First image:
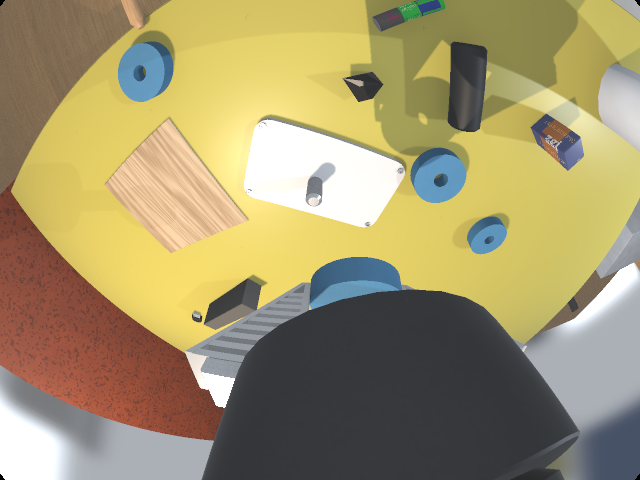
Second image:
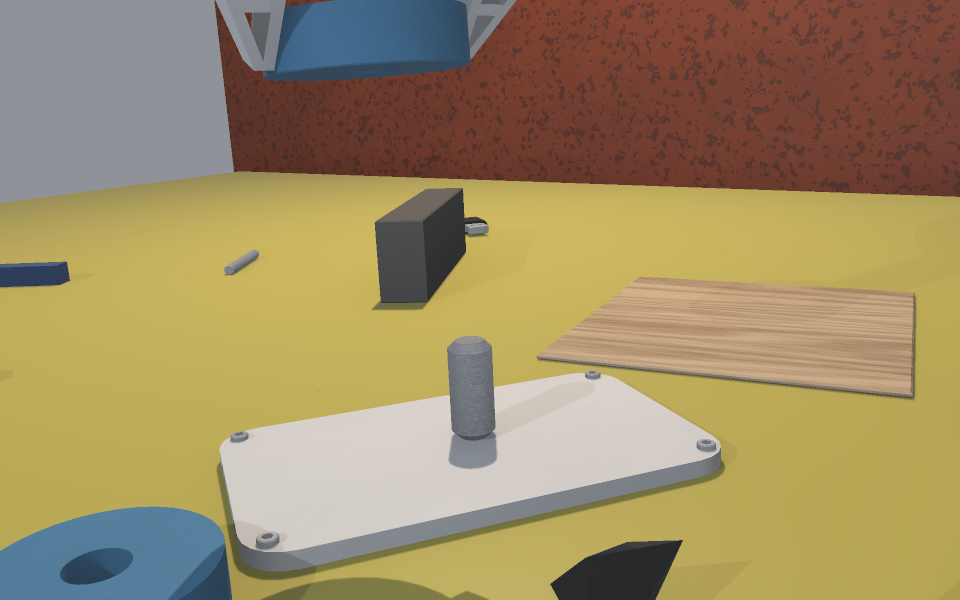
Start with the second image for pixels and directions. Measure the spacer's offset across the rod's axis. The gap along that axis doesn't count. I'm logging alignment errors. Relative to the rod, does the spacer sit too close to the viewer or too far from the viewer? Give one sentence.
It sits too close to the viewer.

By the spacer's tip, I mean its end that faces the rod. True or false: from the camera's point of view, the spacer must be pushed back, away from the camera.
True

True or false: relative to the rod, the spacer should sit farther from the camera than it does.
True

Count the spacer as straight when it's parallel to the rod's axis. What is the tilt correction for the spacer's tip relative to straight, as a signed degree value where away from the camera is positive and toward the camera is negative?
+3°

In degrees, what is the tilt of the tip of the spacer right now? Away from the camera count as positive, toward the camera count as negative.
-3°

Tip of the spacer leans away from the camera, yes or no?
No

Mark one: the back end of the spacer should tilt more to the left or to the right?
right

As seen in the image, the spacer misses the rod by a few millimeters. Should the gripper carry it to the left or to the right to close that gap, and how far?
To the right, 19.1 mm
